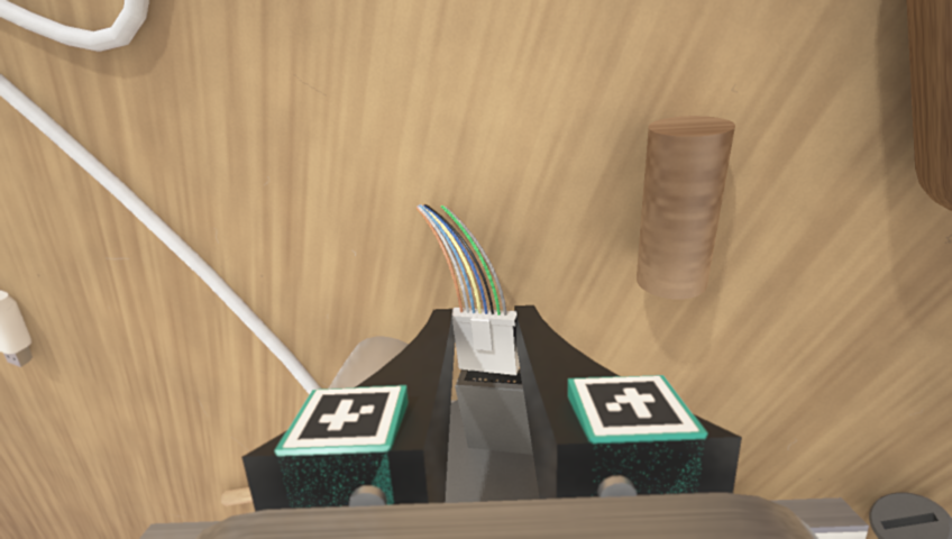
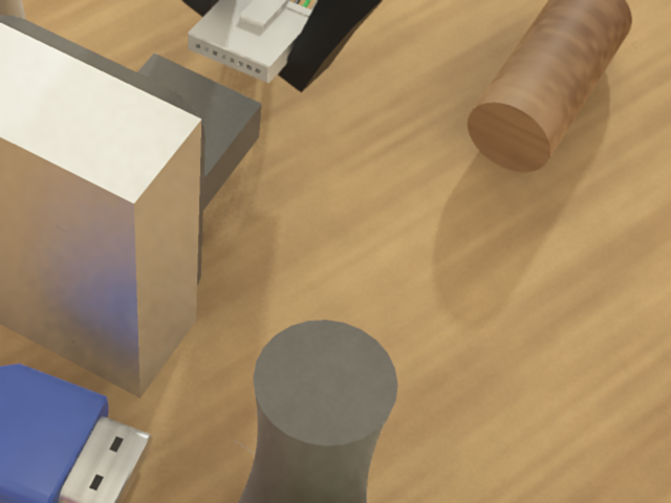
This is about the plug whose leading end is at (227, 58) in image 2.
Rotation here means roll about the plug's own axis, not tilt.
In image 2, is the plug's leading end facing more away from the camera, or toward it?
Toward
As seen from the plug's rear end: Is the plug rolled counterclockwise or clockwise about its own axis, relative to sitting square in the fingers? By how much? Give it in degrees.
Clockwise, 18°
